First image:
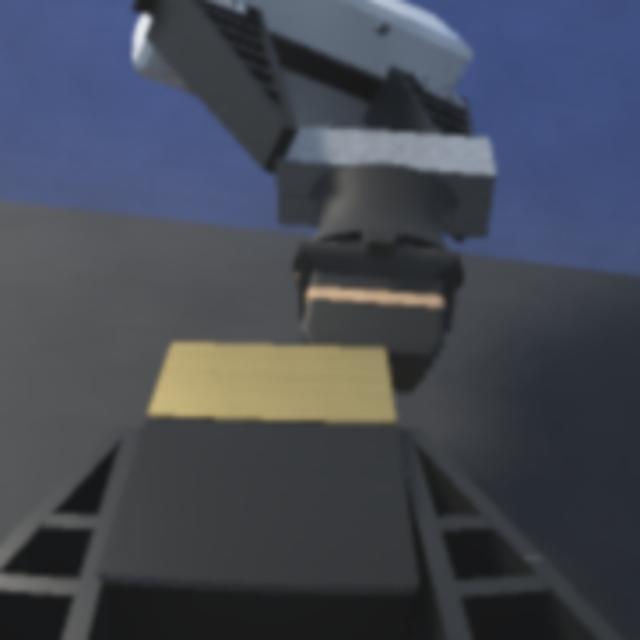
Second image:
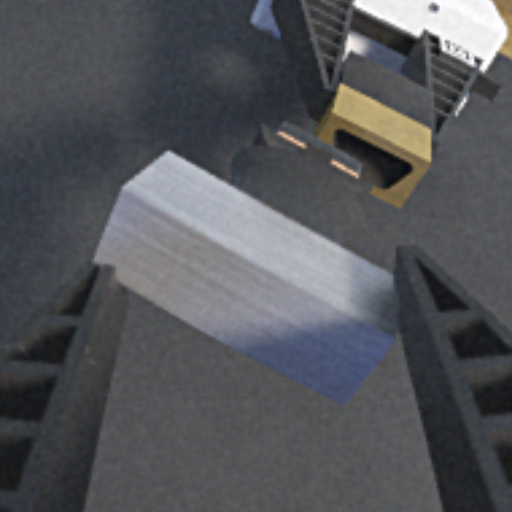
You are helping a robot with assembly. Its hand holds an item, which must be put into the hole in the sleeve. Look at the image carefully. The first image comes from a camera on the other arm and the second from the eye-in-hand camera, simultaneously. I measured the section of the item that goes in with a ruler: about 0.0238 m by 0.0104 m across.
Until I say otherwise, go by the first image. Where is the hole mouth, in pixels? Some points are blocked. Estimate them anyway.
[277, 397]
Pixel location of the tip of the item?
[370, 371]
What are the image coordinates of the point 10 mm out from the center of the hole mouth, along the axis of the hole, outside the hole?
[280, 366]
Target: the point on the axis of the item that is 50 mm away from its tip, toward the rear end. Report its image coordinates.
[382, 220]
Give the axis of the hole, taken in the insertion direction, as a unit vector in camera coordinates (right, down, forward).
[-0.04, 0.38, -0.92]
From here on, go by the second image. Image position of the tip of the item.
[317, 155]
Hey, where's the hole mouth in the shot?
[367, 162]
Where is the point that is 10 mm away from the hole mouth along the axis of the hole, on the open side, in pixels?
[364, 180]
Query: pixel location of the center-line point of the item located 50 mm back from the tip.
[276, 230]
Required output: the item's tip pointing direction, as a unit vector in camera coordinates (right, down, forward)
[0.23, -0.27, 0.94]
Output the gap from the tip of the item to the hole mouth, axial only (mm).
9.1 mm
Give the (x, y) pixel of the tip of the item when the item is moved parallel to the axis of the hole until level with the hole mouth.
[321, 139]
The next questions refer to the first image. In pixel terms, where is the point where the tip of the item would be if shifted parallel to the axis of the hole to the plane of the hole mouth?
[373, 400]
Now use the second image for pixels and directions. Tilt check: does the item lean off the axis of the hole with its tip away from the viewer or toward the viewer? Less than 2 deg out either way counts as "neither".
away
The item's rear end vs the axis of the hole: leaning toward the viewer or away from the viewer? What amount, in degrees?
toward, 12 deg
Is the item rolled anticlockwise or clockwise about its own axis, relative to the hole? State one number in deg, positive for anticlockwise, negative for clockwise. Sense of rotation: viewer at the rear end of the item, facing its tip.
0
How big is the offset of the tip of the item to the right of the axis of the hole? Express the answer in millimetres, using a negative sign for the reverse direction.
-14.1
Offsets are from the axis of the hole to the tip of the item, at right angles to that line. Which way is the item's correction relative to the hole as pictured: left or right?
Right
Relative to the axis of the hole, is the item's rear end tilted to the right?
no
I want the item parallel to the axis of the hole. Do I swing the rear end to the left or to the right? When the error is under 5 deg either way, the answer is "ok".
ok
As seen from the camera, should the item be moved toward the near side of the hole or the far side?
far
